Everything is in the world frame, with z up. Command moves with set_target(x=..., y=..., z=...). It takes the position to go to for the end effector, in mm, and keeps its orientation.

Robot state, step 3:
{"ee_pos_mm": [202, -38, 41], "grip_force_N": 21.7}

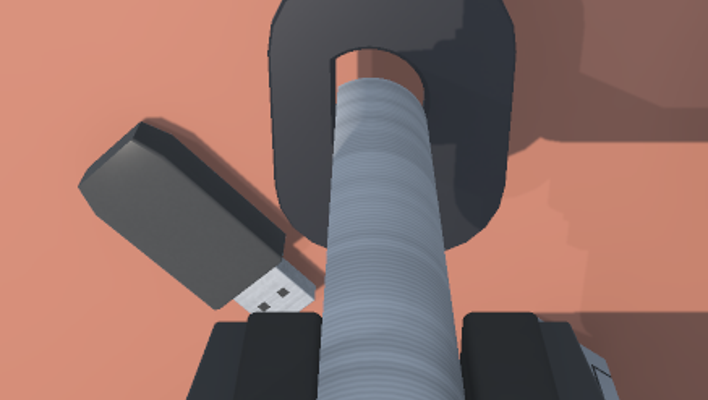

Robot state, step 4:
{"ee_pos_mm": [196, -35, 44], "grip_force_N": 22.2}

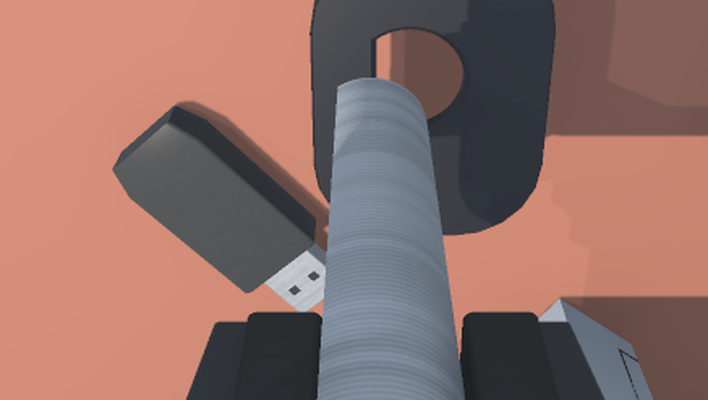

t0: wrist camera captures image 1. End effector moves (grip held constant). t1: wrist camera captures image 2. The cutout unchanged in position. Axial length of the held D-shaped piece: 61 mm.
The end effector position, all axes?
[196, -35, 44]
